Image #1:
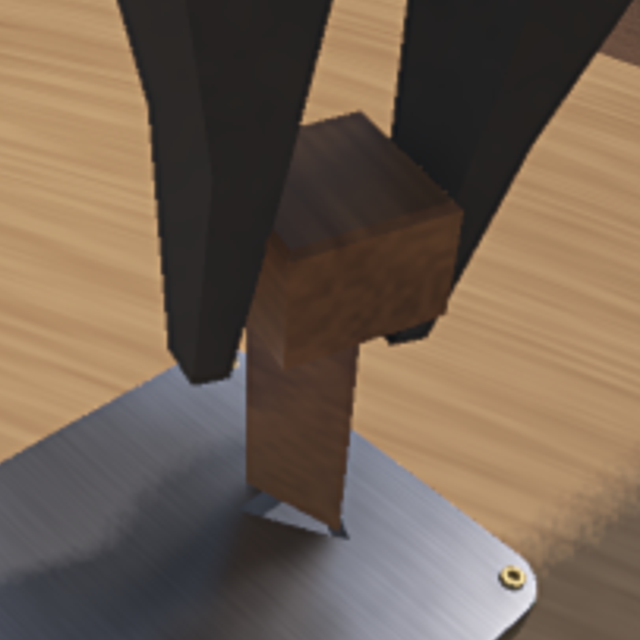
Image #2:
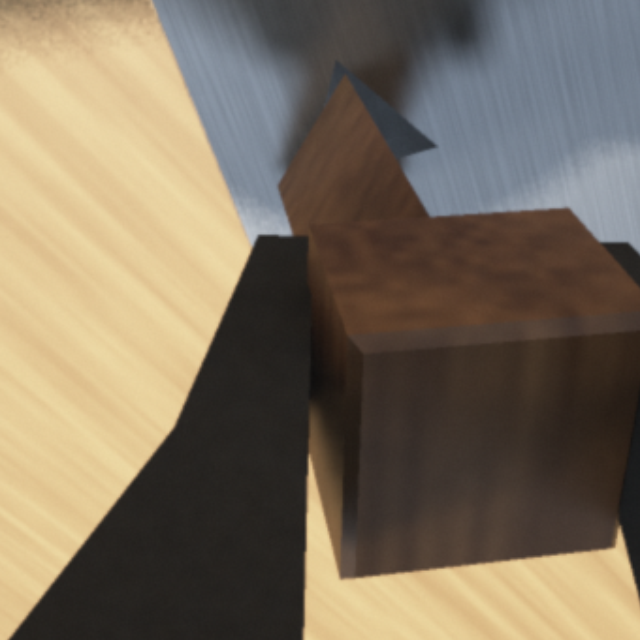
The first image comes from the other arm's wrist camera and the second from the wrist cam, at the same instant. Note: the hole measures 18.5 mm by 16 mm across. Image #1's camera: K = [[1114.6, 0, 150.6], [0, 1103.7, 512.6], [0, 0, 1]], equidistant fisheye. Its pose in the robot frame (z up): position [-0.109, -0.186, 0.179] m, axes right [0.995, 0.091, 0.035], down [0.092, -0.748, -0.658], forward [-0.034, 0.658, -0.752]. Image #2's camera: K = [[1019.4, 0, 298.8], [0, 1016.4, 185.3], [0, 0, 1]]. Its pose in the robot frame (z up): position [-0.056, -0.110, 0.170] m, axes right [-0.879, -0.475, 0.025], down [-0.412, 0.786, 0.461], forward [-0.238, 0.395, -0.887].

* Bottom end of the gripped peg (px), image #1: (309,486)
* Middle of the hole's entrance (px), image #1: (301,501)
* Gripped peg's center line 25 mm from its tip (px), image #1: (316,379)
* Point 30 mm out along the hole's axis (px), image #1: (329,359)
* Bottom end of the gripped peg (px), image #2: (343,146)
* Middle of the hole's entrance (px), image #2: (359,132)
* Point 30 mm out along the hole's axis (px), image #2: (381,251)
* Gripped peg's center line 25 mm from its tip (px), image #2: (387,236)
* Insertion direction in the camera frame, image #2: [-0.02, -0.46, 0.89]
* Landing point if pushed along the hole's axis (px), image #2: (342,143)
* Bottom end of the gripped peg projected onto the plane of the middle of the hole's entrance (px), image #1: (308,490)

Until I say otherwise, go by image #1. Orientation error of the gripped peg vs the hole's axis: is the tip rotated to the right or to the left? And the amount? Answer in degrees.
5 deg right

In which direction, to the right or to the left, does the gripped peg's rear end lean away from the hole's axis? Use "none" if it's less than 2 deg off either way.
Left

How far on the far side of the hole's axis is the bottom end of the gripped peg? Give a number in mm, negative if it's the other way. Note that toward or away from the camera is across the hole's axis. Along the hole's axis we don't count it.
3

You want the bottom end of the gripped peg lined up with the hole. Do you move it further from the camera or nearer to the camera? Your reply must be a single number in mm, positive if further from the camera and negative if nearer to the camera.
-3

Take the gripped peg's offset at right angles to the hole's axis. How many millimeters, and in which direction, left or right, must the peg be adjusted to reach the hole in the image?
1 mm, left

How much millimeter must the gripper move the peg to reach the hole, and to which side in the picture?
1 mm to the left

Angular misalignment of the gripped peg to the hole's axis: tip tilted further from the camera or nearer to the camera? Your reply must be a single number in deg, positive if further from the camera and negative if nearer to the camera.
6

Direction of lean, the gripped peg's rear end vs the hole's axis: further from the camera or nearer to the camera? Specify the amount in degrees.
6 deg nearer

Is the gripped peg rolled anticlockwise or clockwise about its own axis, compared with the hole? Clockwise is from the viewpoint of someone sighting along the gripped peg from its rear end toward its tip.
Clockwise

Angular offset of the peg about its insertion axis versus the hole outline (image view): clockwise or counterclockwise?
clockwise

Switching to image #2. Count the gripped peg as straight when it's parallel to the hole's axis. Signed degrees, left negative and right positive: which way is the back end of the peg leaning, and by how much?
+8°

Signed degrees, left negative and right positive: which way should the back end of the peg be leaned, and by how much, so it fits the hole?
-8°
